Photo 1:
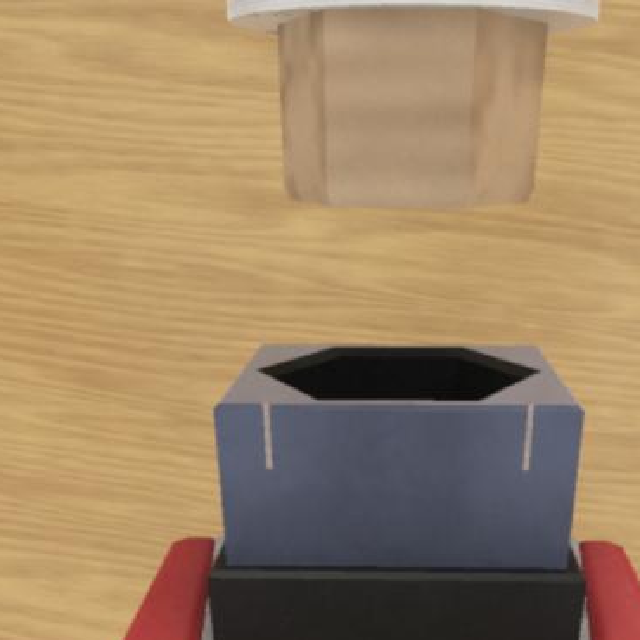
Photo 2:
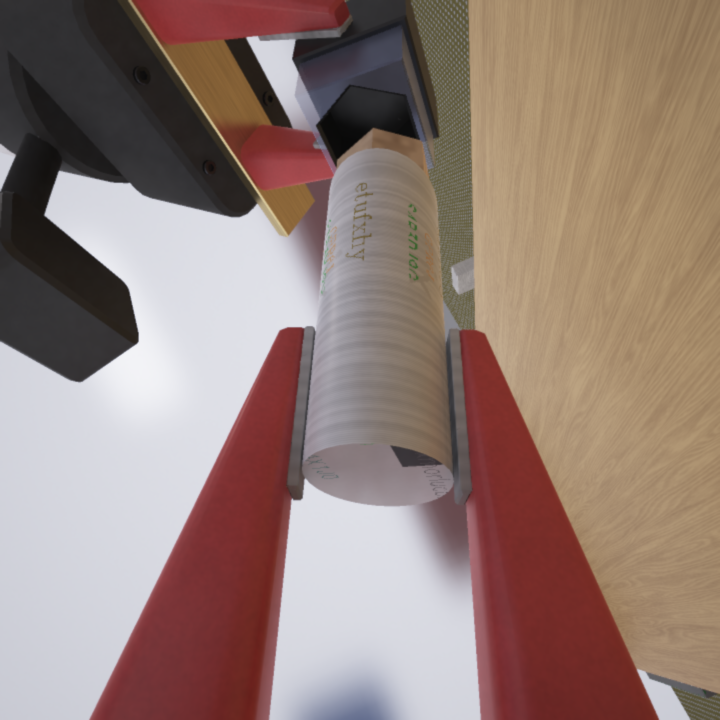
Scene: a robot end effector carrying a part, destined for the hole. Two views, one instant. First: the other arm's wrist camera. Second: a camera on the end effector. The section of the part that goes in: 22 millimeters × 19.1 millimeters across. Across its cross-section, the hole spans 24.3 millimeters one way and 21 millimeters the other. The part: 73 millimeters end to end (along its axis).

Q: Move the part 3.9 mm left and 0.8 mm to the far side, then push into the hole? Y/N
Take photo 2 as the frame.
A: No. Turn the part 5.4° counterclockwise, as seen from its tail end. Then make that move, and guide it straight in.
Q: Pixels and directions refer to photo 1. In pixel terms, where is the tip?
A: (406, 201)
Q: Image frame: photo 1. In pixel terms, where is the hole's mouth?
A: (398, 370)
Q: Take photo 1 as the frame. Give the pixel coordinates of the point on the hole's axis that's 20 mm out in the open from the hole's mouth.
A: (401, 118)
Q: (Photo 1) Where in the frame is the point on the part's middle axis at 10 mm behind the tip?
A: (409, 67)
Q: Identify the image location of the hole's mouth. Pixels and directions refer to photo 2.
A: (369, 134)
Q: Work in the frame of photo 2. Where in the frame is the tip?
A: (384, 168)
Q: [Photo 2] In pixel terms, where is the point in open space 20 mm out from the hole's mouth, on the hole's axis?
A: (367, 189)
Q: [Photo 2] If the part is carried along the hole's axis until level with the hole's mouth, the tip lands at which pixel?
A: (385, 131)
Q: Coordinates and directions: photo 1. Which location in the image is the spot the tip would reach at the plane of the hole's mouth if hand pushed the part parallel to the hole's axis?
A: (404, 361)
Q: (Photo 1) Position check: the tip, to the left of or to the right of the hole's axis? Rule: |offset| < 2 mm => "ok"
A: ok
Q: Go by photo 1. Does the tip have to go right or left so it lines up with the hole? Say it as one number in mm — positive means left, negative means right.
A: 0.5
